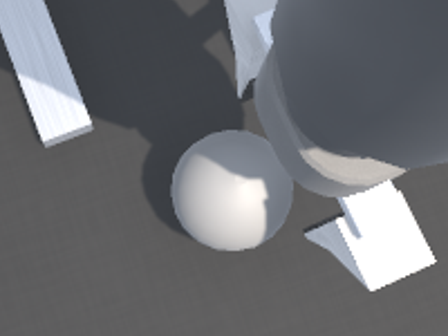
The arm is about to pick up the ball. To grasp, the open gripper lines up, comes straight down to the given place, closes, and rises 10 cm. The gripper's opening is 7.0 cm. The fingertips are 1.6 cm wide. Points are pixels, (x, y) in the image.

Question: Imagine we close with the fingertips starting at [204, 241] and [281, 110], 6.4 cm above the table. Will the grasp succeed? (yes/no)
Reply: no
